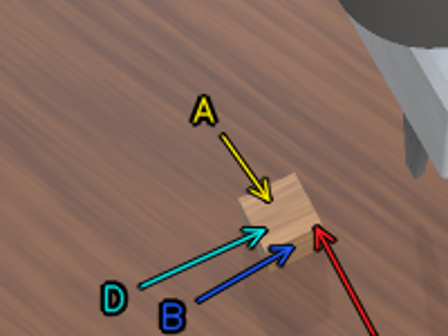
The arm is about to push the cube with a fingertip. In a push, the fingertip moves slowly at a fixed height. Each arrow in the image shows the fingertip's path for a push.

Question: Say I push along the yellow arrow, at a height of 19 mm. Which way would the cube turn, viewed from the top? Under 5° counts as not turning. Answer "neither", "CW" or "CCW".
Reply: neither

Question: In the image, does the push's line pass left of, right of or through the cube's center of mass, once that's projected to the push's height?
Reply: Through it

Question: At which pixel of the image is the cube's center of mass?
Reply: [281, 223]

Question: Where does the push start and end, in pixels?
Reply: From [222, 136] to [268, 199]
